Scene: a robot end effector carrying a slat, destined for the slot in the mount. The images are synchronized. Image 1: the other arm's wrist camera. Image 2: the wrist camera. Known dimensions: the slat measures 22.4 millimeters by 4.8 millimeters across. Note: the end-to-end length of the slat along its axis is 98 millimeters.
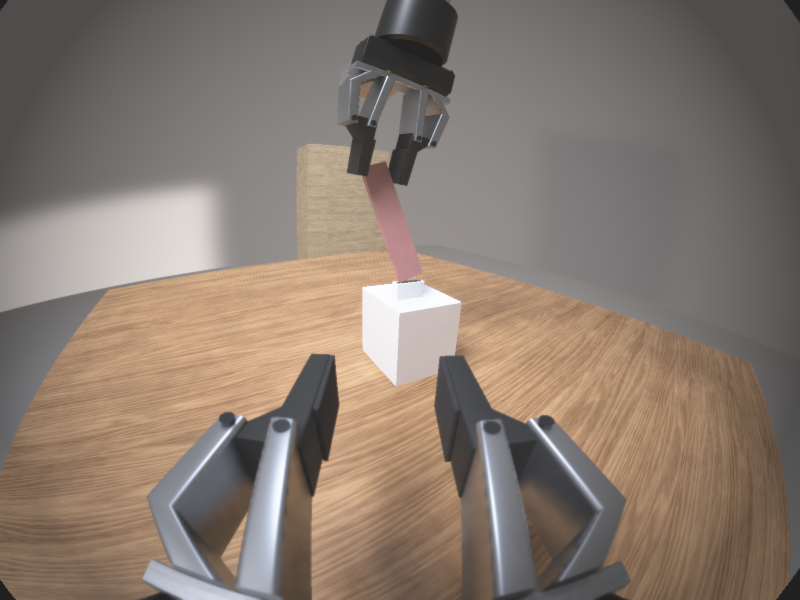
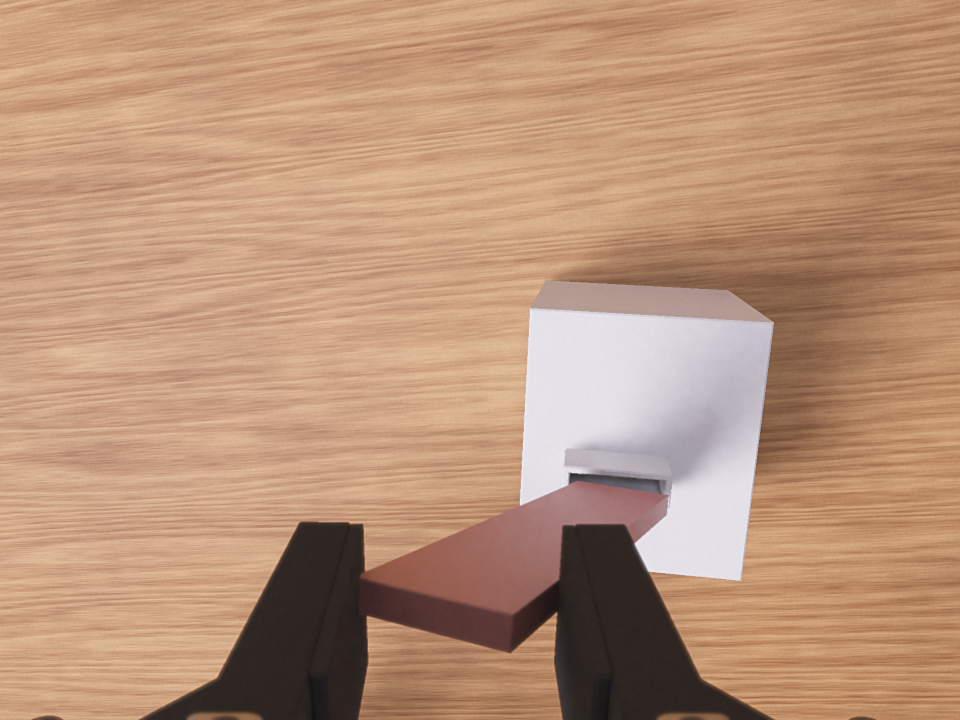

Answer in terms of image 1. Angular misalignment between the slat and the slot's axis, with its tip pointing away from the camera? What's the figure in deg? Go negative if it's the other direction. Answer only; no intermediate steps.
-1
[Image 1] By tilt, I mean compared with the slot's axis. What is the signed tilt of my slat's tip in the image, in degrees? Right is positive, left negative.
21°
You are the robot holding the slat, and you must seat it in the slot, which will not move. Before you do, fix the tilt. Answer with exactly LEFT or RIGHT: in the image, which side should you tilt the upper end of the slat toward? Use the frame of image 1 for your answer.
RIGHT
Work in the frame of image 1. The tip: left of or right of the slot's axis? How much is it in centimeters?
0.14 cm right
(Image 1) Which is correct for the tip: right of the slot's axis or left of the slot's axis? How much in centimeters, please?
0.14 cm right
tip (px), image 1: (410, 277)
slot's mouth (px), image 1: (408, 281)
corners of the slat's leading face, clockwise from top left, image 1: (398, 282), (419, 272), (422, 272), (401, 282)
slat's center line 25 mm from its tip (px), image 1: (401, 249)
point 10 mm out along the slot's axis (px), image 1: (409, 269)
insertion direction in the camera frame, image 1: [-0.04, 0.95, 0.31]
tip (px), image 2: (621, 497)
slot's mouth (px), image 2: (616, 487)
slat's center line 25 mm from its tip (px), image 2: (592, 514)
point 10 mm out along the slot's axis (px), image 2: (617, 503)
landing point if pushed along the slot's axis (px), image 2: (620, 491)
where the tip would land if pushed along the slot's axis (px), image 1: (410, 281)
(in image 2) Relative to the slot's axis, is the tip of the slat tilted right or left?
right
